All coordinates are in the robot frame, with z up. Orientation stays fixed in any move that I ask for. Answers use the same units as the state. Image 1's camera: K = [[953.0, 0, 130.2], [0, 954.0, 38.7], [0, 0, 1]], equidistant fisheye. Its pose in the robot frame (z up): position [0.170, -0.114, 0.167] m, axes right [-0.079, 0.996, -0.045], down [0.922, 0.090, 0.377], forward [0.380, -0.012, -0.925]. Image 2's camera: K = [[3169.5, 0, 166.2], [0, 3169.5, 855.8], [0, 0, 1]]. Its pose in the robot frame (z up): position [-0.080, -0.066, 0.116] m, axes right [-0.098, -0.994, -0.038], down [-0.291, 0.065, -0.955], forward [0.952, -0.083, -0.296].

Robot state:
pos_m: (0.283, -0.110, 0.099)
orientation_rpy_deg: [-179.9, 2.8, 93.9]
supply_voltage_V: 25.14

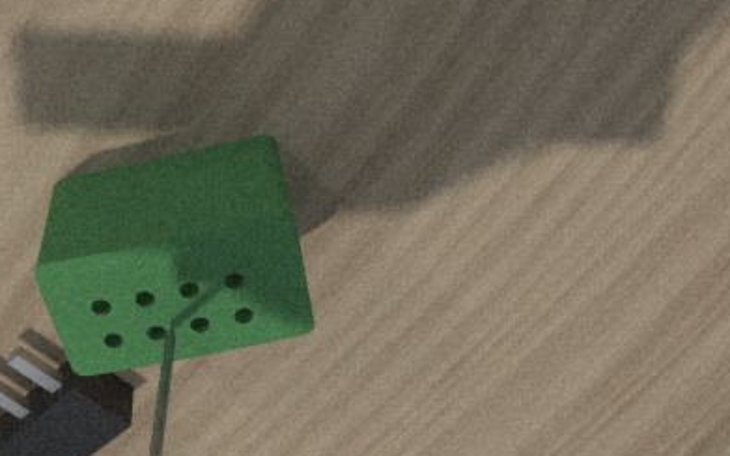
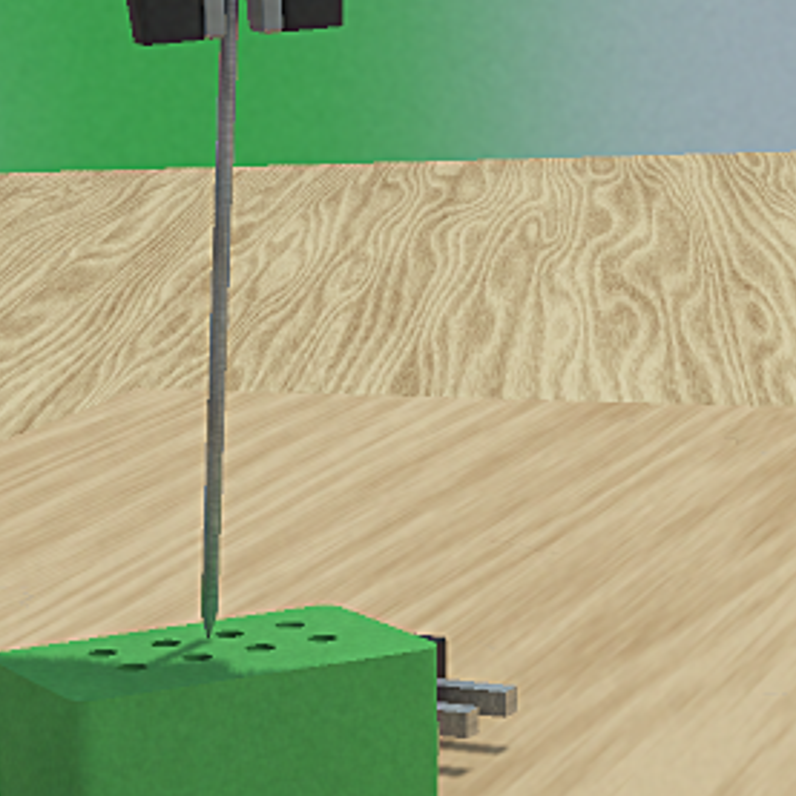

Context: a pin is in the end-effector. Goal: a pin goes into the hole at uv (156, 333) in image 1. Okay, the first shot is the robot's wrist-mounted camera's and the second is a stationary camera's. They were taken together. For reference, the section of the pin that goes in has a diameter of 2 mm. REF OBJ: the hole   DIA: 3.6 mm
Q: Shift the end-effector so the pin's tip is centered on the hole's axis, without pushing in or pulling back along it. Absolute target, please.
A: (0.285, -0.113, 0.099)

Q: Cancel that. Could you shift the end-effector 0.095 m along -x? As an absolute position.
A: (0.188, -0.110, 0.099)

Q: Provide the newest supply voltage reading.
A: 25.14 V
